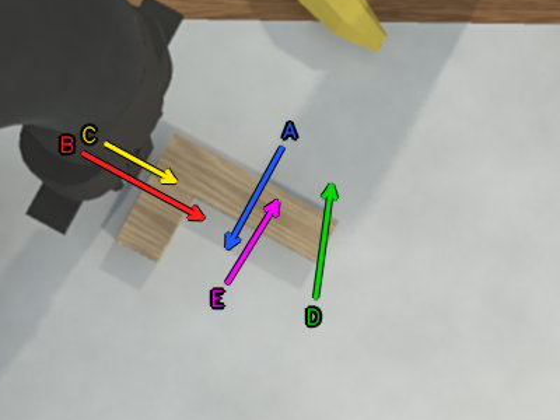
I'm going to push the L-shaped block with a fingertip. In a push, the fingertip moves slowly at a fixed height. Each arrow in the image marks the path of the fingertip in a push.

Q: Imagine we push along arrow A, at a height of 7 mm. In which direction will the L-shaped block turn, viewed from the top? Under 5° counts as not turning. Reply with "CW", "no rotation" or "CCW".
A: CW
